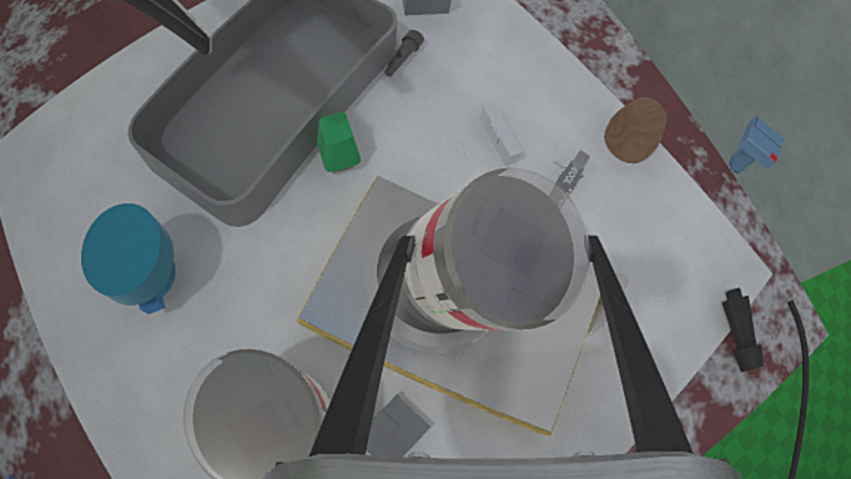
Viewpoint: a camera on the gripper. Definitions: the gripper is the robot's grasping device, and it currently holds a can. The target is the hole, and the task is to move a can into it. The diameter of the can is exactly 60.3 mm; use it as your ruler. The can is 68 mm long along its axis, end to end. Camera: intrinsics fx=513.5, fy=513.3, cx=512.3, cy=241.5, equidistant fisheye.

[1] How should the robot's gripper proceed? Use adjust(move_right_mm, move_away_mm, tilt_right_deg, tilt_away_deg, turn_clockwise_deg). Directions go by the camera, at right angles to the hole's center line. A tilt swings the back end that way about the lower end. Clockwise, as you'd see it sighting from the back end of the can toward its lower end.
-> adjust(-8.3, -3.4, -16, 6, 0)
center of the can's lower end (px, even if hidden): [459, 266]
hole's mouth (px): [439, 271]
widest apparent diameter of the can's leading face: 116 px
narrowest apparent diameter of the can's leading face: 108 px
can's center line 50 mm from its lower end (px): [503, 252]
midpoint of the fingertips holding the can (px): [499, 239]
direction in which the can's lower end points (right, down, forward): [-0.44, 0.15, 0.88]
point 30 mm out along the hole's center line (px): [446, 251]
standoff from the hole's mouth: 8.2 mm
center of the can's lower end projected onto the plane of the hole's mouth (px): [457, 271]
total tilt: 17°
